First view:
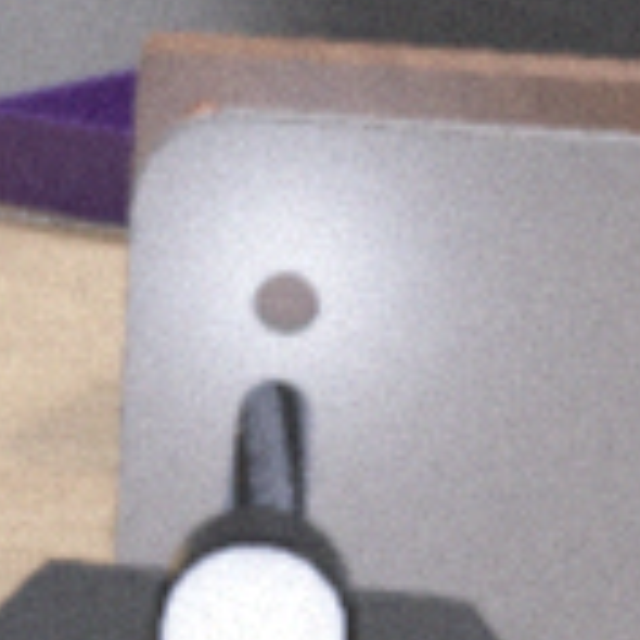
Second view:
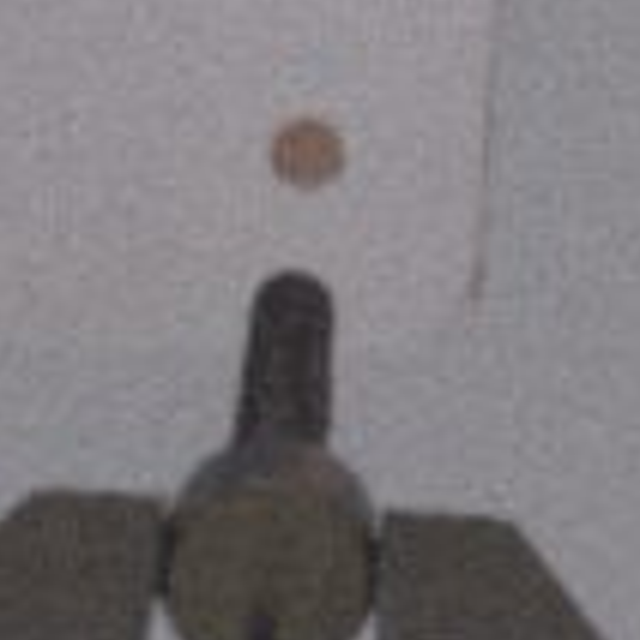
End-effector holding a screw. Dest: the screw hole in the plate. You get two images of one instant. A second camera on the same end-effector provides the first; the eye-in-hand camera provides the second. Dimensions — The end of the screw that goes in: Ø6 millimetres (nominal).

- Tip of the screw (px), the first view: (275, 413)
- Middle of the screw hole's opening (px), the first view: (286, 303)
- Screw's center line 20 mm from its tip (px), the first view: (266, 505)
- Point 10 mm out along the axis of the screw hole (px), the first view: (283, 333)
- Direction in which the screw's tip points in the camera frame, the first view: [0.04, -0.17, 0.98]
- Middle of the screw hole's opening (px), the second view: (307, 154)
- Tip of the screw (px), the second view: (292, 308)
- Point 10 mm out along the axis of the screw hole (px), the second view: (304, 184)
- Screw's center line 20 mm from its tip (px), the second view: (282, 422)
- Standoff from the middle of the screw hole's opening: 37 mm
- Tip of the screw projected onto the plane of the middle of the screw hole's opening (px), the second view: (305, 172)
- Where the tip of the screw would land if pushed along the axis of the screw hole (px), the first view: (287, 287)

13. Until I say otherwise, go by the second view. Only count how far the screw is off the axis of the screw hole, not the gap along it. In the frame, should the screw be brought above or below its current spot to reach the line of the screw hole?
Above
